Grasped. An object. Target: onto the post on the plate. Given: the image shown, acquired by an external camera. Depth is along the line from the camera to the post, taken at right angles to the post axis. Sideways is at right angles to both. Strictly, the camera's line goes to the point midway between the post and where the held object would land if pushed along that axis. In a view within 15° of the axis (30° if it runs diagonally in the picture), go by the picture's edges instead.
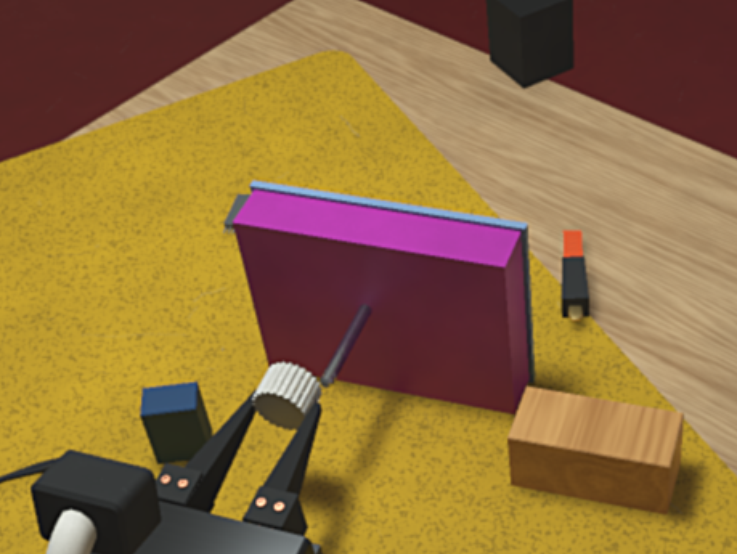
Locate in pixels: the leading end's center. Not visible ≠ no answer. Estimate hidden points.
(295, 382)
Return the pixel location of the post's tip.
(324, 385)
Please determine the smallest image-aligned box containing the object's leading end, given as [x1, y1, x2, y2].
[270, 363, 320, 399]
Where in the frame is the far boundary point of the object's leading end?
(288, 394)
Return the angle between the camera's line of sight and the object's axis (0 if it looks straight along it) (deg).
57 degrees
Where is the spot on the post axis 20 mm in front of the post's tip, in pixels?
(307, 417)
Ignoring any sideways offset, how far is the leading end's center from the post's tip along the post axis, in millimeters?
3.2 mm
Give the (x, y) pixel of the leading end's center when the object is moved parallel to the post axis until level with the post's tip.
(297, 377)
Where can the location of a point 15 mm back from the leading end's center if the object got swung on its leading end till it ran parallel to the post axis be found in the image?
(281, 406)
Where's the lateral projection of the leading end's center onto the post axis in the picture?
(322, 390)
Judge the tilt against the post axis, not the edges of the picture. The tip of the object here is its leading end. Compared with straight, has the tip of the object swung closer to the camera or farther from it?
closer
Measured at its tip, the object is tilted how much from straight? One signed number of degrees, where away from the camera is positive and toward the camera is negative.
-4°
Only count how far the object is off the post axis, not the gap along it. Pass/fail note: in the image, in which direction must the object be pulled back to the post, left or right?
Right
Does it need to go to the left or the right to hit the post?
right
